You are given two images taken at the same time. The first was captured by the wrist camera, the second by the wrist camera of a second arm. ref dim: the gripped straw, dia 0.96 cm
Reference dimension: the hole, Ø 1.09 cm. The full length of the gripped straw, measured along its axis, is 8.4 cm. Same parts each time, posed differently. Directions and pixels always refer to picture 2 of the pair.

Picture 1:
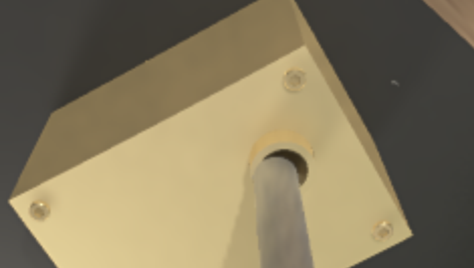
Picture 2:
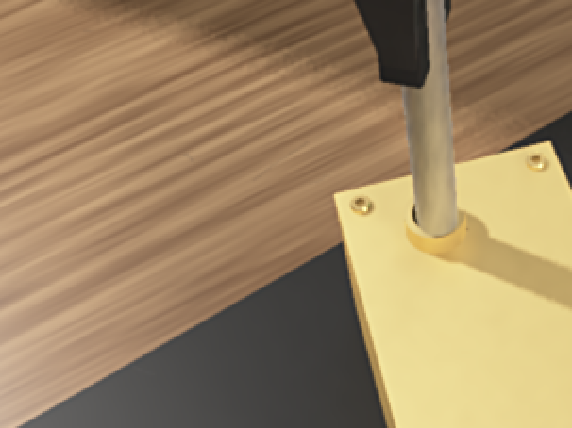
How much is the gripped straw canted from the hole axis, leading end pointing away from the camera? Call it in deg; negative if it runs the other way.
0

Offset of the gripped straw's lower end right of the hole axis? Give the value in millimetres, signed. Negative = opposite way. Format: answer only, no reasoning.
1
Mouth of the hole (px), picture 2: [434, 212]
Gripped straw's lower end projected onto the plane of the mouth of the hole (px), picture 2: [437, 219]

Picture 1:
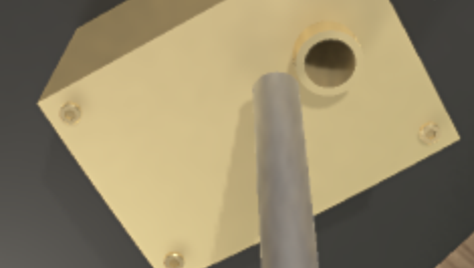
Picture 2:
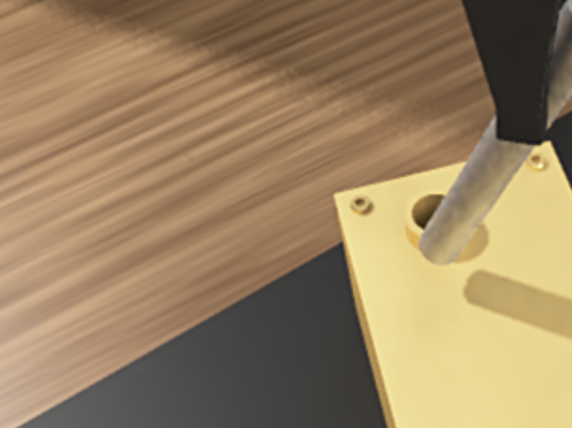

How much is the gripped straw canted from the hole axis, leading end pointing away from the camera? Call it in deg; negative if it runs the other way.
7

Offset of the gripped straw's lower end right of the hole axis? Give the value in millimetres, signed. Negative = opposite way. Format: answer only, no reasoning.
0
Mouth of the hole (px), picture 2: [434, 212]
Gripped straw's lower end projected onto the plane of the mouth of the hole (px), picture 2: [439, 256]

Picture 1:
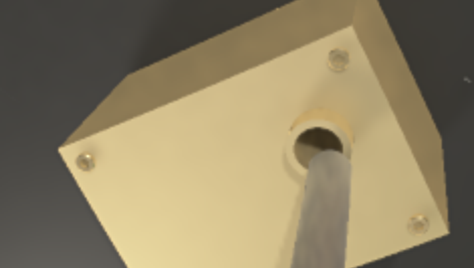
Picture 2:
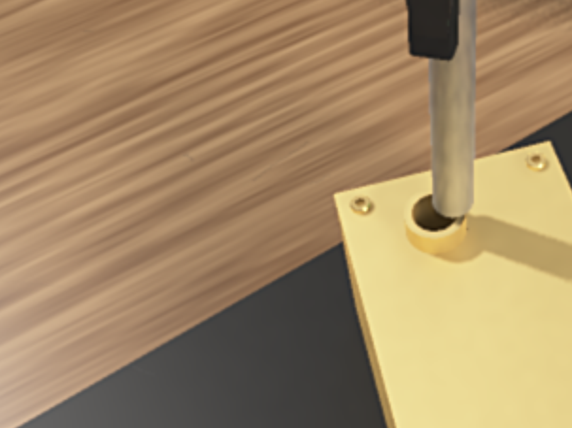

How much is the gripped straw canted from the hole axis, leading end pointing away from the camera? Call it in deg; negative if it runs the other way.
-2

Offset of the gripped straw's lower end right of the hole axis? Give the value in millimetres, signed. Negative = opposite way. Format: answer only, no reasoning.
4
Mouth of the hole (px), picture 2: [434, 212]
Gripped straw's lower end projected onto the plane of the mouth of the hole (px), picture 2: [453, 205]

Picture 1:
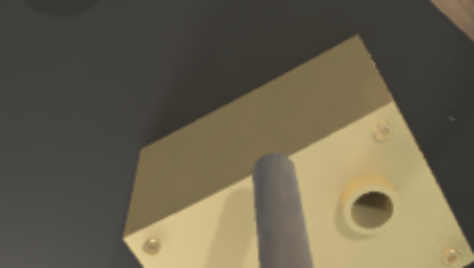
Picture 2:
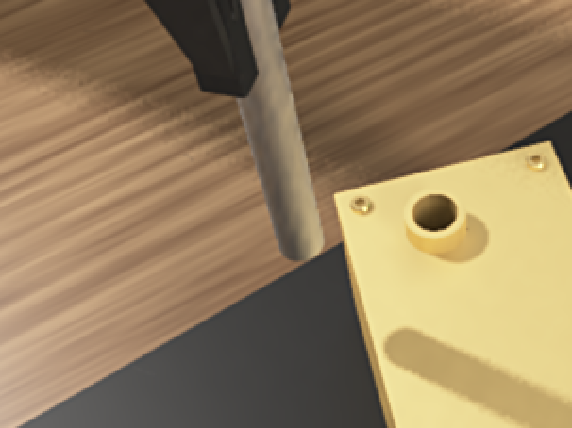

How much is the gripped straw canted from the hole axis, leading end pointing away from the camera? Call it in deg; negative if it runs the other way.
0

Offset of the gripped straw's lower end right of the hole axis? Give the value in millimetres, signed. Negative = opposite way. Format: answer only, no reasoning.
-30
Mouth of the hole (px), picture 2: [434, 212]
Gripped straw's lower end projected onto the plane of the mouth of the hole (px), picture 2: [313, 290]

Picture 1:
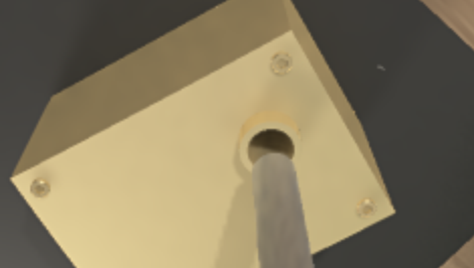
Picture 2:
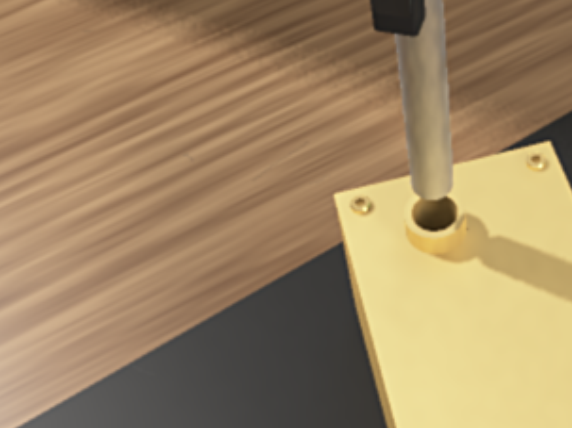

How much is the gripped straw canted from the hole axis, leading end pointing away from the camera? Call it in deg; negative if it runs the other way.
0

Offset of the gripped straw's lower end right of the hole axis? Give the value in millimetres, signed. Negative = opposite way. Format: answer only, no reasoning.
0
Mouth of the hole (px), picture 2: [434, 212]
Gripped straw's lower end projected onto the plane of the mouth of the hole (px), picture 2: [434, 212]

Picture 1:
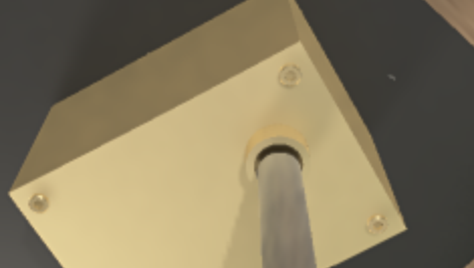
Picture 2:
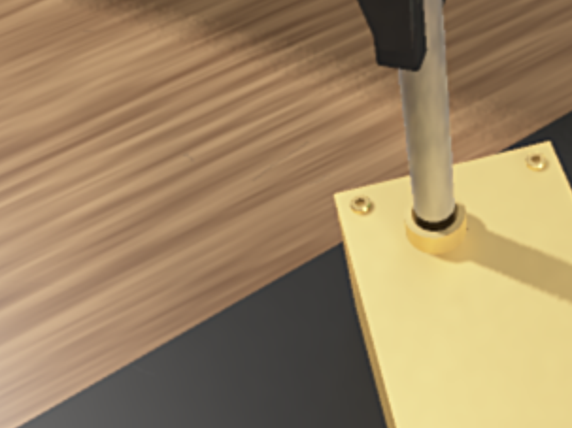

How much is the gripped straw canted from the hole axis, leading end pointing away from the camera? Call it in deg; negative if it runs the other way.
1

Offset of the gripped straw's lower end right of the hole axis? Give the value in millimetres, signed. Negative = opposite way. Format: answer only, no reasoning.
0
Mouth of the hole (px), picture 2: [434, 212]
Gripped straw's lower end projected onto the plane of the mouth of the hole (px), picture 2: [434, 212]
